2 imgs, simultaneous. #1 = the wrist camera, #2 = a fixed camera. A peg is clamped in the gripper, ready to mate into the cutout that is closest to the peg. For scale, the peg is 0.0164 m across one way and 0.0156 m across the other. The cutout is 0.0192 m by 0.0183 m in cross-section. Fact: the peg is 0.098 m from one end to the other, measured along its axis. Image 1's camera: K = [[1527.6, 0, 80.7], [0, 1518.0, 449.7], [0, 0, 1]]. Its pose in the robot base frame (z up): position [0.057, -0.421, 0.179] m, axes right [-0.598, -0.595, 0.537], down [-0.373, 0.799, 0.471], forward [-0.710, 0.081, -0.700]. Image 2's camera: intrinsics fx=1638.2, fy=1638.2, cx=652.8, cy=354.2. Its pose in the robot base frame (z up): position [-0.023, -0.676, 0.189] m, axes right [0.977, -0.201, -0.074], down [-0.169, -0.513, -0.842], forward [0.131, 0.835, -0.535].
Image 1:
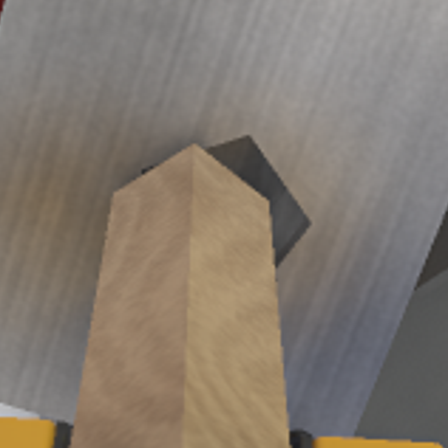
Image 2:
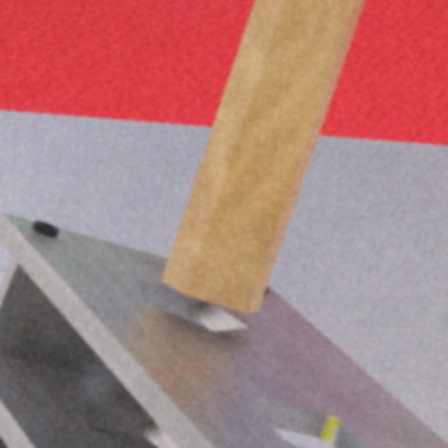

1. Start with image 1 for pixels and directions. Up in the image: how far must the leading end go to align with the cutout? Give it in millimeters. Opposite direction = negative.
-1
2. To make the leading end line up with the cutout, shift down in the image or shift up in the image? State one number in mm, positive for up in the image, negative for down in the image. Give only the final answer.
-1
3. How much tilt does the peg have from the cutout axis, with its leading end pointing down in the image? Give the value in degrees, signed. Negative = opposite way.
-8
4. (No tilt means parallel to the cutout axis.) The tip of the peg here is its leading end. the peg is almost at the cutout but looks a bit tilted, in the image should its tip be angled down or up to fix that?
its tip should be angled down.
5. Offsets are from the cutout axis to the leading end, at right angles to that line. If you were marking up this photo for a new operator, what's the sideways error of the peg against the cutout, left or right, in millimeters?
Left, 3 mm
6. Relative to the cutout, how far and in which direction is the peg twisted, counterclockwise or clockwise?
It's twisted 15° counterclockwise.
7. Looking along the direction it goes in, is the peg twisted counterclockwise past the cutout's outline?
Yes.
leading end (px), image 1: (189, 221)
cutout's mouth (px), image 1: (217, 223)
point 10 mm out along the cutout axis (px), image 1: (222, 246)
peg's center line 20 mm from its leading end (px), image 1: (186, 296)
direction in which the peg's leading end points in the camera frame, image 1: [0.08, -0.49, 0.87]
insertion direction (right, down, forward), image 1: [0.04, -0.37, 0.93]
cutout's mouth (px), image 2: (189, 306)
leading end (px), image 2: (212, 298)
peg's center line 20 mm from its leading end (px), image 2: (251, 181)
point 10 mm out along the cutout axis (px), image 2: (213, 250)
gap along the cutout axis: 2 mm
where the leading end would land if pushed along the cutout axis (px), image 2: (206, 311)
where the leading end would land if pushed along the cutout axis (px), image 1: (188, 216)
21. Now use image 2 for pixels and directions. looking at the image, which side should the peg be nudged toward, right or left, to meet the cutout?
left
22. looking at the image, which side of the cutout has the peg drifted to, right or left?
right
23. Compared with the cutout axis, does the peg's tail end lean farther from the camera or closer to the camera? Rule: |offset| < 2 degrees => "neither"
farther
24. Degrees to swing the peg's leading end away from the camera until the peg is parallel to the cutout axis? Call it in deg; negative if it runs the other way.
7
